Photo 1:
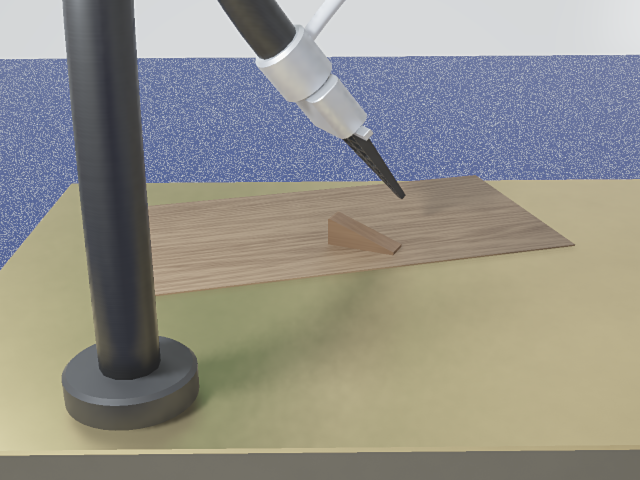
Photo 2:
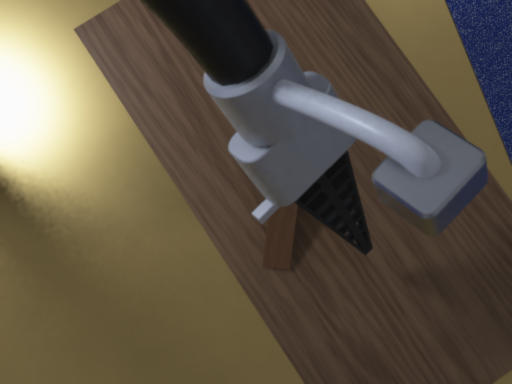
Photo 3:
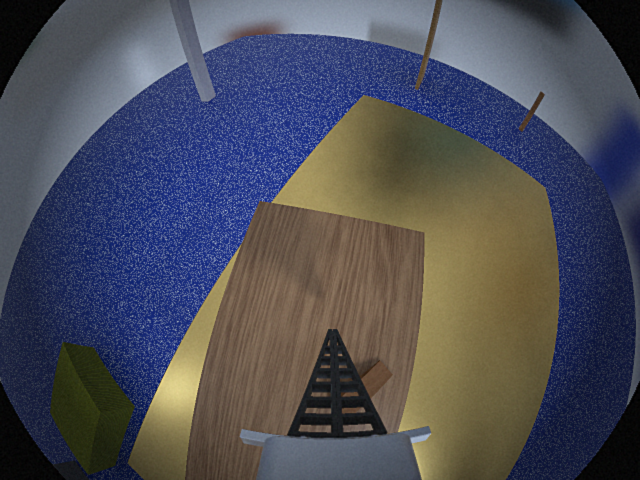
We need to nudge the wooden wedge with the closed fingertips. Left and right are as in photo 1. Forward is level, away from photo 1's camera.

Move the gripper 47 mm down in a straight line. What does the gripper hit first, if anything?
The table
